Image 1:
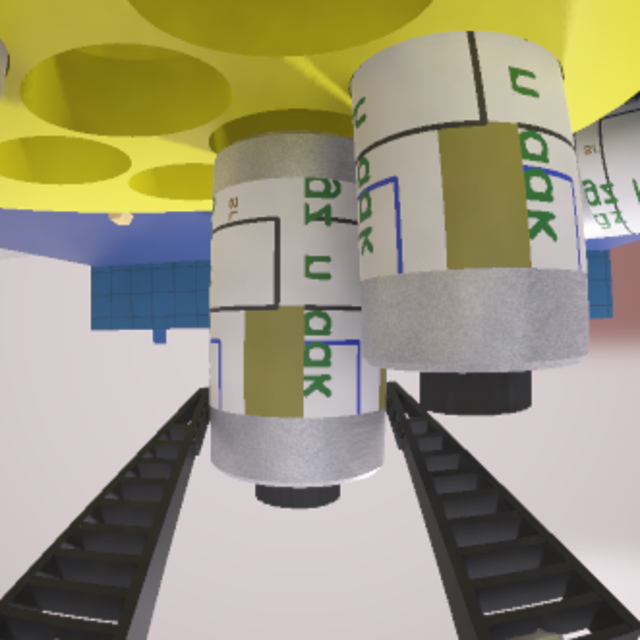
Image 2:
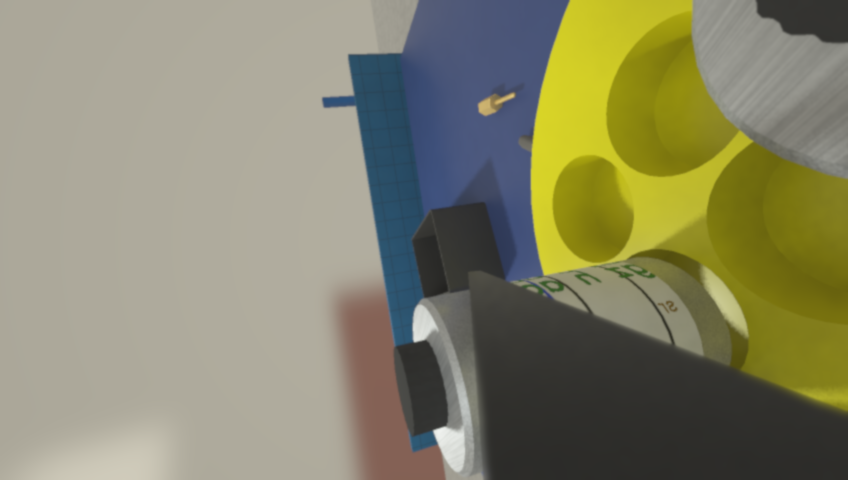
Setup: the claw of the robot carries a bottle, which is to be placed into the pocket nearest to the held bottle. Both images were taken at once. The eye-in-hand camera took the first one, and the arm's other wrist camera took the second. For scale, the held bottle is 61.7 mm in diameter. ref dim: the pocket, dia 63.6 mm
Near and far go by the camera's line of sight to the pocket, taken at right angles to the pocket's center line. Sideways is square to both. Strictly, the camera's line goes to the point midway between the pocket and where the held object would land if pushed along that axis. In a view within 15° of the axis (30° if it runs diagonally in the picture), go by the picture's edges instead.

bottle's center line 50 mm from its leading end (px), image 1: (298, 296)
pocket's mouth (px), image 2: (666, 315)
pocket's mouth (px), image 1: (294, 143)
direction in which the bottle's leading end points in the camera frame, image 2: [0.96, -0.14, 0.26]
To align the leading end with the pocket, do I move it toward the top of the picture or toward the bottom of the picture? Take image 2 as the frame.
up
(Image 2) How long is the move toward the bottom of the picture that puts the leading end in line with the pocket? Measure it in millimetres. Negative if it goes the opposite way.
-1.7
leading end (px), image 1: (298, 160)
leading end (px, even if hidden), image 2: (656, 322)
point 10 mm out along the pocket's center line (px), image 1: (294, 168)
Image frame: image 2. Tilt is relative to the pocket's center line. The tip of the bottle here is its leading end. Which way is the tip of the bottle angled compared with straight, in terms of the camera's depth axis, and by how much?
Away from the camera, 2°
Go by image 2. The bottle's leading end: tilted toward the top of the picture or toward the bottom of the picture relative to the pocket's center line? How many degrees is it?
down, 1°
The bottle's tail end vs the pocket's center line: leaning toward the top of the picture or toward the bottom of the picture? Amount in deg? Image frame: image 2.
up, 1°
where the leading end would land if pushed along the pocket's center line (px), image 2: (668, 318)
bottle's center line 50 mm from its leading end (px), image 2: (565, 346)
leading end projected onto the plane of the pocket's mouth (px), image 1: (298, 142)
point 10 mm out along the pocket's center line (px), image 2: (649, 319)
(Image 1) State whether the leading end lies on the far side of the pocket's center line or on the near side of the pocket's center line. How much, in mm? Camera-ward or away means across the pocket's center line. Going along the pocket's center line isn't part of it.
near side, 0.7 mm
